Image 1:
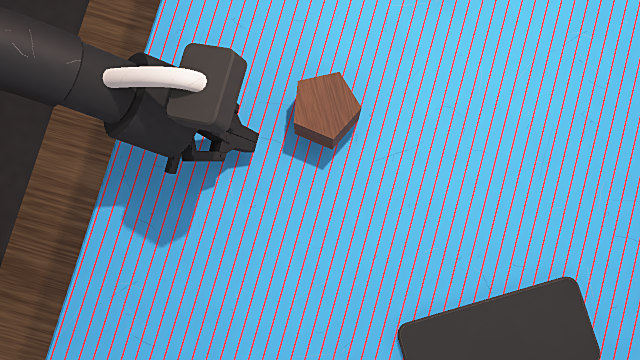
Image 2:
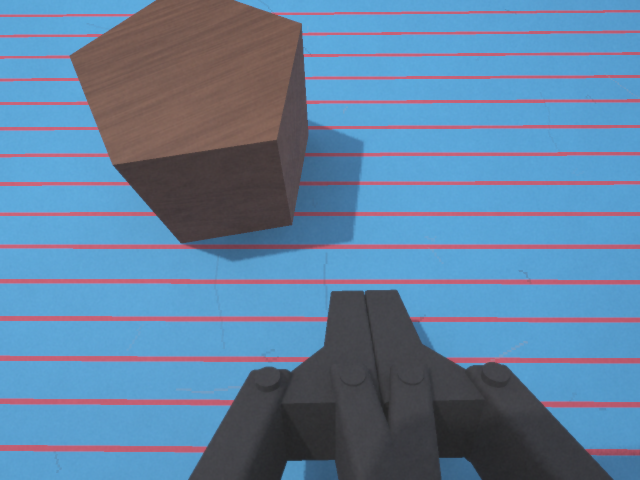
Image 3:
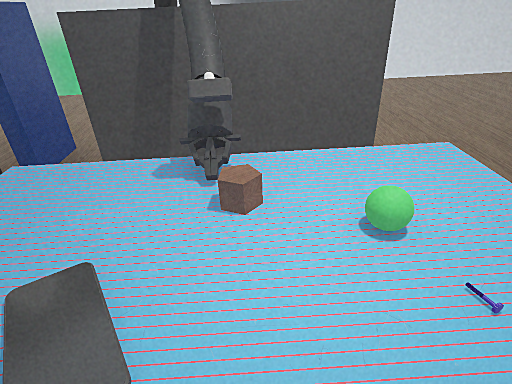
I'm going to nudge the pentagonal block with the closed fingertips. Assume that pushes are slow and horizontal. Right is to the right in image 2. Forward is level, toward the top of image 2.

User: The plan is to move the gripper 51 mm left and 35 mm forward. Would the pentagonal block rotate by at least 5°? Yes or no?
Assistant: Yes

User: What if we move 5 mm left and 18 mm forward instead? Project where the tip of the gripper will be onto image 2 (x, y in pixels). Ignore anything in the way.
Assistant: [342, 249]

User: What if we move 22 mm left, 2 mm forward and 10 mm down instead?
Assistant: [281, 318]
